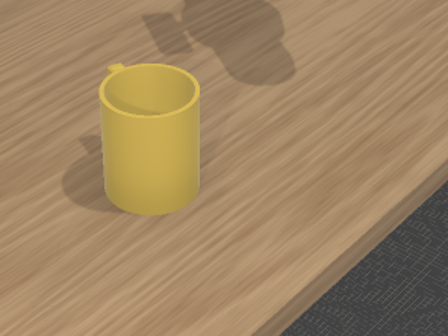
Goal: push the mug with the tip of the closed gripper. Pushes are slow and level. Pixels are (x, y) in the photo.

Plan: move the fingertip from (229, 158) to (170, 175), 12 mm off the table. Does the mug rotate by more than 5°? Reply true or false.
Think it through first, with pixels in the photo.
In the photo, it goes mostly left.
The center of mass is at (147, 141). Projected to the push's height, it's at (148, 168).
The push's line passes below the center of mass.
Pushing left, below the center of mass, turns it clockwise.
Answer: true
